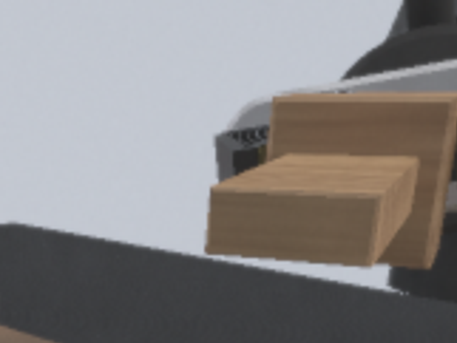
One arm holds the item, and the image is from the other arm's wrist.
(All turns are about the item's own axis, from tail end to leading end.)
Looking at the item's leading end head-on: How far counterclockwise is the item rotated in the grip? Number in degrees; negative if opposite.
-10
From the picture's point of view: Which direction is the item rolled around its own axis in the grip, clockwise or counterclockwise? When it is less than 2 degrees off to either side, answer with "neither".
Clockwise
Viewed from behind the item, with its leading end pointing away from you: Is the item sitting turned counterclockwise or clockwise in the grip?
Counterclockwise
